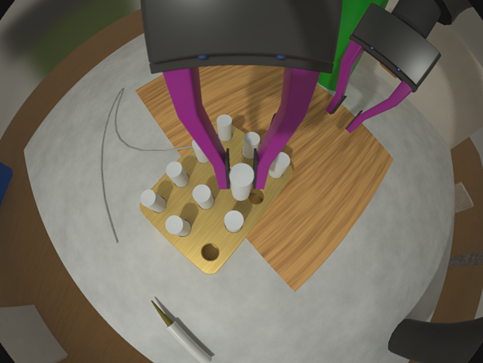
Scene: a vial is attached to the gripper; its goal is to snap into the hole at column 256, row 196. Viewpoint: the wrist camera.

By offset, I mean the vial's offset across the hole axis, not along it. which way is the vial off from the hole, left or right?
left
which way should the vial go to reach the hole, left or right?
right
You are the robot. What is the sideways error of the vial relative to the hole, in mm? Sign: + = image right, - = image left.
-17 mm
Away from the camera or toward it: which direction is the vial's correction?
Away from the camera.
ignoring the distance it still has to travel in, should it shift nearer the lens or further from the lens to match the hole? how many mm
further from the lens, 7 mm
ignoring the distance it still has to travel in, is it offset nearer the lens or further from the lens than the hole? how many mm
nearer the lens, 7 mm
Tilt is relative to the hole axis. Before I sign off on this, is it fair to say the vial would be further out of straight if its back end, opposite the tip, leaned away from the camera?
No
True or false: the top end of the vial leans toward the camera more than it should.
True
